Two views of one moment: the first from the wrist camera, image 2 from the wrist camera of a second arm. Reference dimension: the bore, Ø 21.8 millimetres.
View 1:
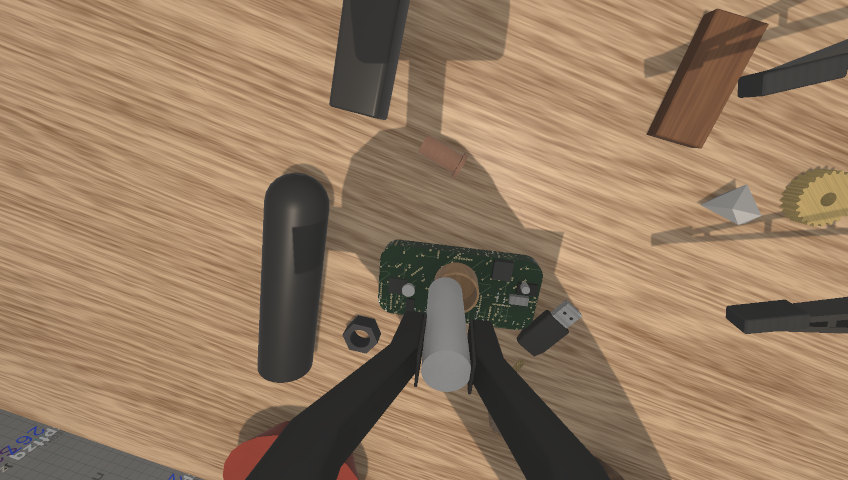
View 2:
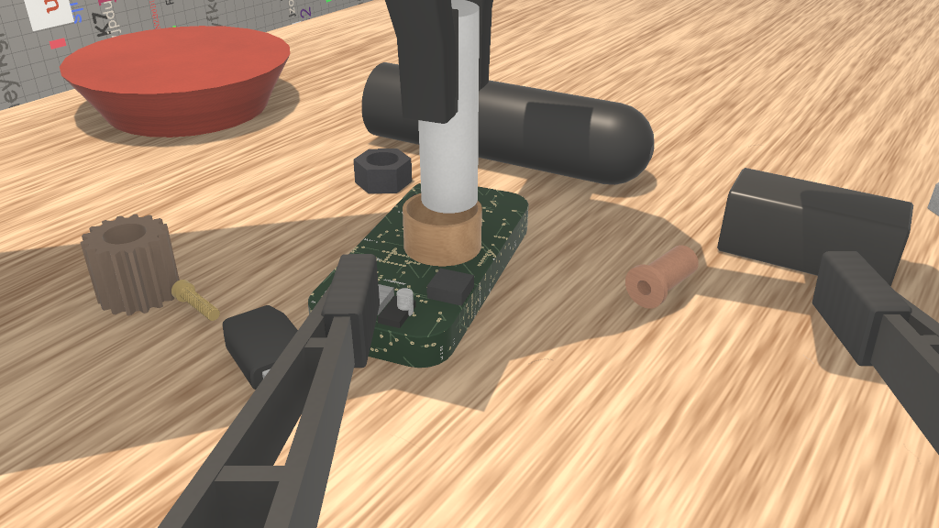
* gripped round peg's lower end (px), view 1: [445, 292]
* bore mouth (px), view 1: [455, 293]
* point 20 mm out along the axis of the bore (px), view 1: [455, 314]
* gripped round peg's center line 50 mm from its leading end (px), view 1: [445, 355]
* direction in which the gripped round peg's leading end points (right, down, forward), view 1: [0.04, -0.32, 0.95]
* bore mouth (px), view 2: [442, 208]
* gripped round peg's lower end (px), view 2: [449, 198]
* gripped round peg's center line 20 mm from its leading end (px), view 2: [448, 139]
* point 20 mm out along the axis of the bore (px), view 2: [441, 147]
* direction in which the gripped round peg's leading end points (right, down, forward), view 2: [0.00, 0.83, 0.56]
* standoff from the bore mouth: 1 mm
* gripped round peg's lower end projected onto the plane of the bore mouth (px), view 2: [449, 200]
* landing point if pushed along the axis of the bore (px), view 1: [445, 292]
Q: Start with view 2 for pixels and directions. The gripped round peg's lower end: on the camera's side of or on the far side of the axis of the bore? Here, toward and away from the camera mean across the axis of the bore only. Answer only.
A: far side
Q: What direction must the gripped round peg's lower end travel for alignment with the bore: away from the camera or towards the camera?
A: towards
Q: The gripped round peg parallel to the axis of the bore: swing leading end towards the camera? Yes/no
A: yes
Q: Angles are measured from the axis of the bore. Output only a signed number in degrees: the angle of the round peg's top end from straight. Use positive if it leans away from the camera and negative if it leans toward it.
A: -2
